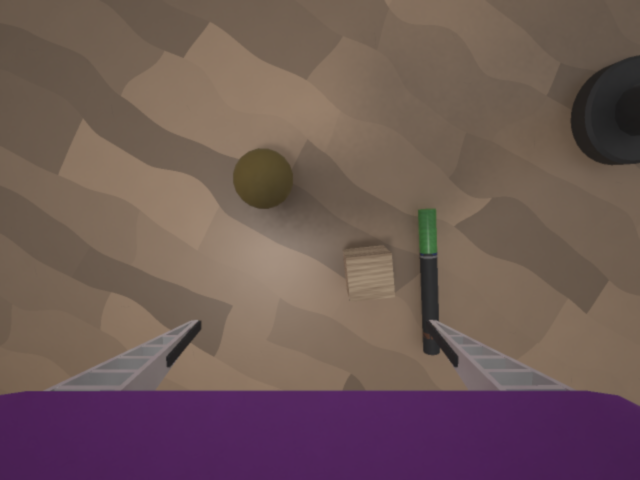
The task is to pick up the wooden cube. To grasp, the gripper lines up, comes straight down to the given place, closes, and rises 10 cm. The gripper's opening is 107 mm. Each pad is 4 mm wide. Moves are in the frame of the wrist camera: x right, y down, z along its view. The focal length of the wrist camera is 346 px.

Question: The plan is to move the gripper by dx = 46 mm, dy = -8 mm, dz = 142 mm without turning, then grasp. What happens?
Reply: It's held firmly, and lifts cleanly.

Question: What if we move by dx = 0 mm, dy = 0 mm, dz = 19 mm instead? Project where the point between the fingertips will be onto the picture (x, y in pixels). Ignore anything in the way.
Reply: [314, 316]

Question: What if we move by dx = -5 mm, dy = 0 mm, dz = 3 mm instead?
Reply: [302, 323]

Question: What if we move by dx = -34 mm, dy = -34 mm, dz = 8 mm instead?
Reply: [246, 252]

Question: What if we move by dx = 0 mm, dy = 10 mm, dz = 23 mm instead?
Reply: [315, 331]
